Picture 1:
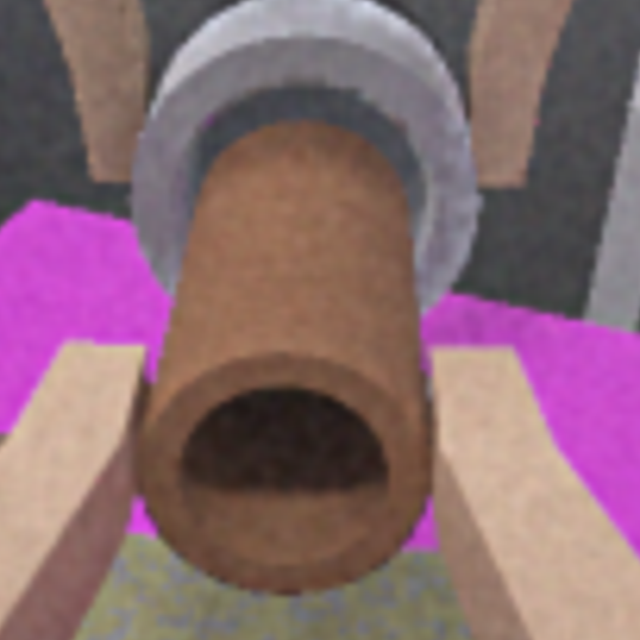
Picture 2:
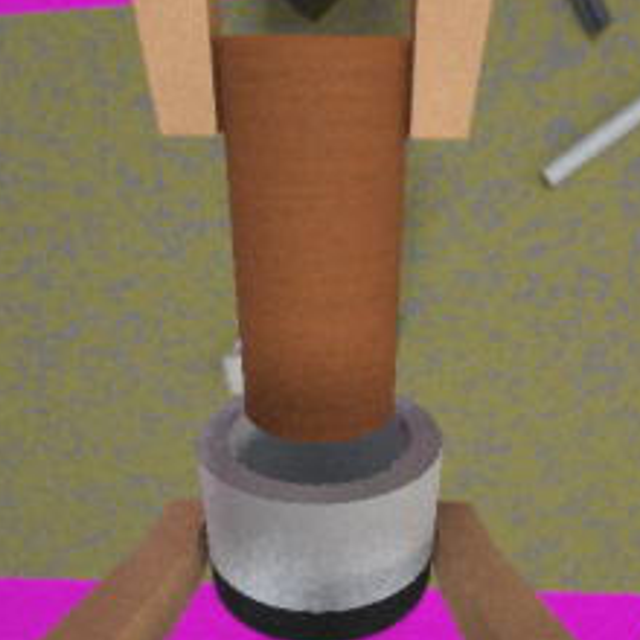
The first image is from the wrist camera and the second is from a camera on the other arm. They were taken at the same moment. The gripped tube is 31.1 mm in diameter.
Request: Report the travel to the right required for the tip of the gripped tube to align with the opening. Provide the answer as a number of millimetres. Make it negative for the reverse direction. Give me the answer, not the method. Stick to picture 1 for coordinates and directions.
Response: 0
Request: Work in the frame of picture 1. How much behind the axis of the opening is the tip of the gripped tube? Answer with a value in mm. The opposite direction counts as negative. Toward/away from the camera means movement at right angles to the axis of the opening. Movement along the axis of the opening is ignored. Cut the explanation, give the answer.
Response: 0
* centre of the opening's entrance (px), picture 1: (304, 204)
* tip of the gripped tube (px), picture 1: (303, 222)
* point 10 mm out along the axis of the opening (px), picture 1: (302, 231)
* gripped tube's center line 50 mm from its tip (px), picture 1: (290, 396)
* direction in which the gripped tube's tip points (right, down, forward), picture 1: [0.00, -0.39, 0.92]
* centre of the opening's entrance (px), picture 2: (320, 433)
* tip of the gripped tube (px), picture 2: (319, 405)
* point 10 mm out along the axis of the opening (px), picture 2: (319, 391)
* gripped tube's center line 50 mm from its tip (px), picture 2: (316, 148)
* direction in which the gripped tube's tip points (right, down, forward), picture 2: [-0.01, 0.87, 0.50]
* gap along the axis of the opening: 7 mm
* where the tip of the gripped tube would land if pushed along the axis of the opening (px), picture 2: (320, 433)
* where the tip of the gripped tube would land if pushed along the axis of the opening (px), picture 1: (304, 204)
